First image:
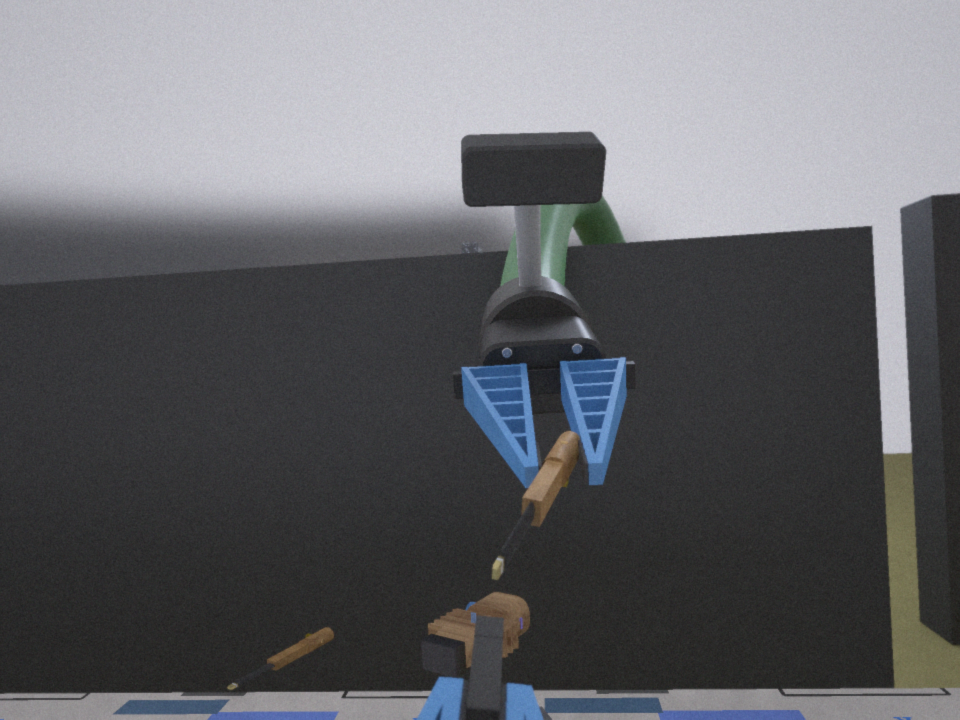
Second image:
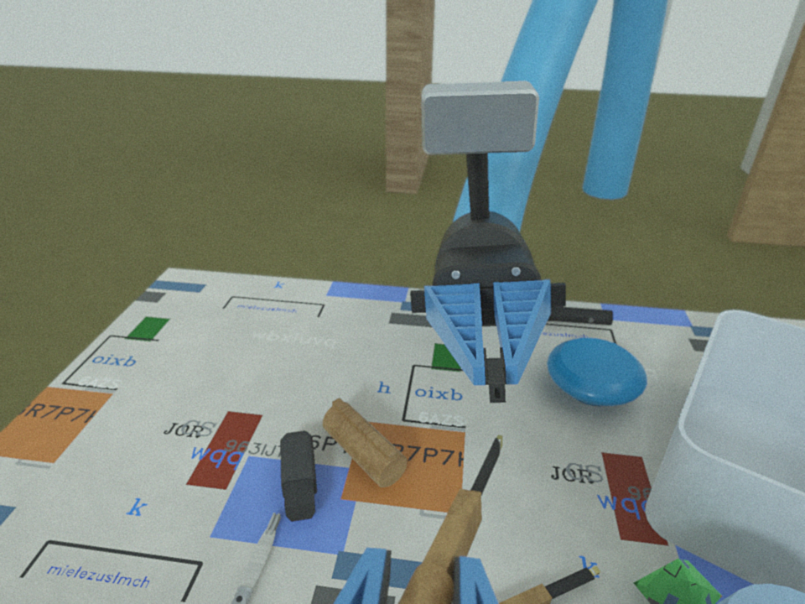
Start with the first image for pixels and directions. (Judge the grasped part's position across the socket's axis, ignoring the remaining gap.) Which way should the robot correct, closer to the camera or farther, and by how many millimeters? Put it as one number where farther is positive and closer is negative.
-3.8 mm
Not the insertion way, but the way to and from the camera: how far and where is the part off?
3.8 mm too far from the camera
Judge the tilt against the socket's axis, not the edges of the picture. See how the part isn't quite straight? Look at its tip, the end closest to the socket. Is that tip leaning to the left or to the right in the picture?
Left
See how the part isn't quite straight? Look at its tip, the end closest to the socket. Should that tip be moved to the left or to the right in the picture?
Right
